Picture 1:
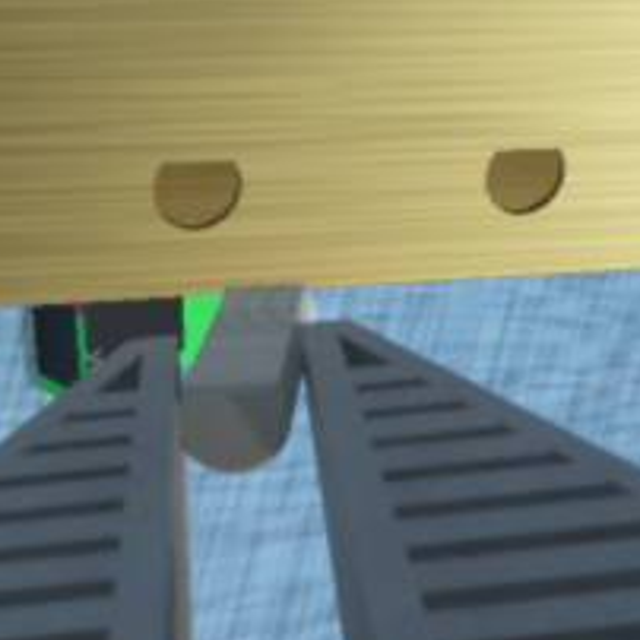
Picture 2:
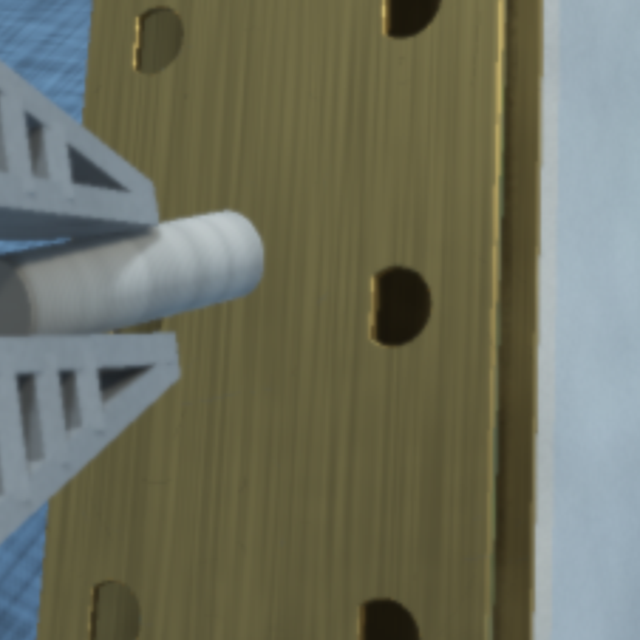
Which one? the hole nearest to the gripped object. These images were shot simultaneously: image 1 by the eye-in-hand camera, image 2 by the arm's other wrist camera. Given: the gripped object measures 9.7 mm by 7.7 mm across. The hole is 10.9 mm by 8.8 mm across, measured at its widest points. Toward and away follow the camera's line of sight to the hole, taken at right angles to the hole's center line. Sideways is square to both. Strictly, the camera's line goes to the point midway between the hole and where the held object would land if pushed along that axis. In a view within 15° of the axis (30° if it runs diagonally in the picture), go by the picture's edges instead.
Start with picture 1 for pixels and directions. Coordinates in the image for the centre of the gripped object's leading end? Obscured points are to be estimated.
[268, 310]

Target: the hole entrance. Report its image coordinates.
[197, 188]

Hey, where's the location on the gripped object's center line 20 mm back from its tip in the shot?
[248, 370]

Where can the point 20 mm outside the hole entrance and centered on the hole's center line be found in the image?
[233, 250]

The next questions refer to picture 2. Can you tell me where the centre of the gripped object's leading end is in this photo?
[233, 253]

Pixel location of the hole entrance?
[393, 306]

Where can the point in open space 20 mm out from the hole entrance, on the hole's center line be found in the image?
[320, 278]

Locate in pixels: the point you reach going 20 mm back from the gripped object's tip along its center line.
[103, 283]

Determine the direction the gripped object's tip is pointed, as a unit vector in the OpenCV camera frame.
[0.61, -0.13, 0.78]

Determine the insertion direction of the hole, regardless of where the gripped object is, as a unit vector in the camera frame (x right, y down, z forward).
[0.49, 0.22, 0.85]

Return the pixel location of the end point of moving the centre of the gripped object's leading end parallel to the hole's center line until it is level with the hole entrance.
[387, 309]

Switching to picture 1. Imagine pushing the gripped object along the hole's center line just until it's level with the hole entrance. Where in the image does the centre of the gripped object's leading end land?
[193, 180]

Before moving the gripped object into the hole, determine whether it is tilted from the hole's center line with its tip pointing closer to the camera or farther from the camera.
farther

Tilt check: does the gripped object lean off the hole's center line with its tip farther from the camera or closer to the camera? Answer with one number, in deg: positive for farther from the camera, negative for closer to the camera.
18

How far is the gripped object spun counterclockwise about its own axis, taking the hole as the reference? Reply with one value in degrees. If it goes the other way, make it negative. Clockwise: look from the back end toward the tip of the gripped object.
7

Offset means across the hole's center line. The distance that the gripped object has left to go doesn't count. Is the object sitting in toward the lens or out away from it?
in

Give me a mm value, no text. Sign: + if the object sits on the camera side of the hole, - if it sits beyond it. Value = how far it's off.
1

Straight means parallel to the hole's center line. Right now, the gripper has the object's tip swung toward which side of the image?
Right

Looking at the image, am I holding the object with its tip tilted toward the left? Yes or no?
No

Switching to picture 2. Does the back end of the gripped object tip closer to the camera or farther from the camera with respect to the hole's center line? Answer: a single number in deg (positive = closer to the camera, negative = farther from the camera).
-2
